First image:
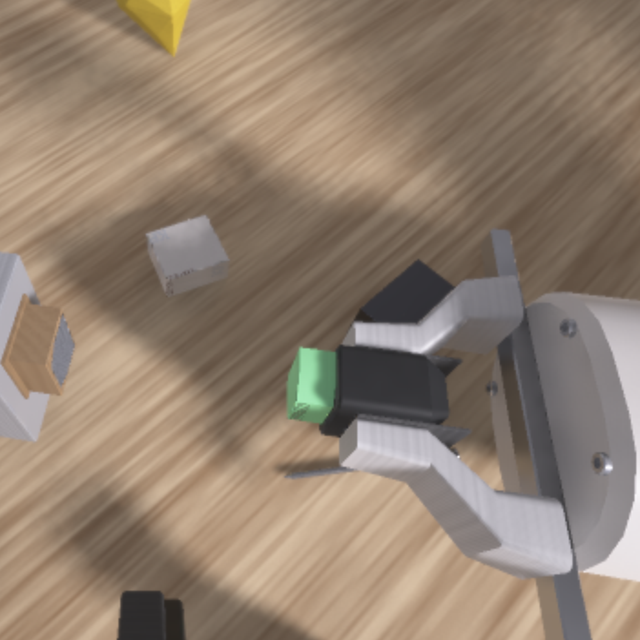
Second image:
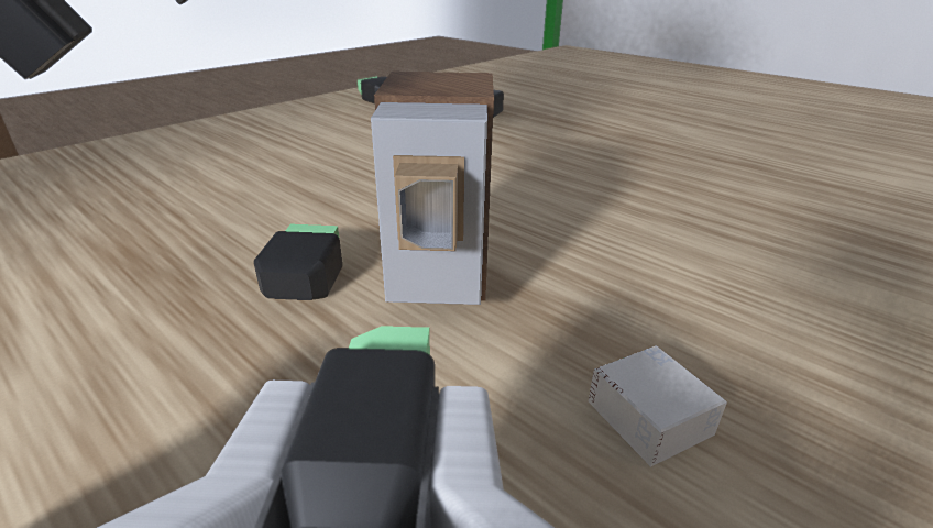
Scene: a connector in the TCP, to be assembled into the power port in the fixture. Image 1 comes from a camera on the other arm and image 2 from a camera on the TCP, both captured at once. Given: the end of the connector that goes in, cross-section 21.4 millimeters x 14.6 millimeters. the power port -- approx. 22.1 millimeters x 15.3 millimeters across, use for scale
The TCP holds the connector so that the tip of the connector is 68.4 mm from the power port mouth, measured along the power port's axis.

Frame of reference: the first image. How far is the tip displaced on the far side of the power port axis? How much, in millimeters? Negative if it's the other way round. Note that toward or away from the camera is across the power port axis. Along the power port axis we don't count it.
0
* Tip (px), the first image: [292, 385]
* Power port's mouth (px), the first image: [62, 353]
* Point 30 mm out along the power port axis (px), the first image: [160, 367]
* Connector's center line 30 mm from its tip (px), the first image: [401, 401]
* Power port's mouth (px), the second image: [426, 215]
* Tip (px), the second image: [393, 369]
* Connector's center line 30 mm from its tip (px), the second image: [362, 510]
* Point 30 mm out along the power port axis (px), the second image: [415, 266]
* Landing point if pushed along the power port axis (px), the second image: [426, 215]
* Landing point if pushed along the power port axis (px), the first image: [62, 353]
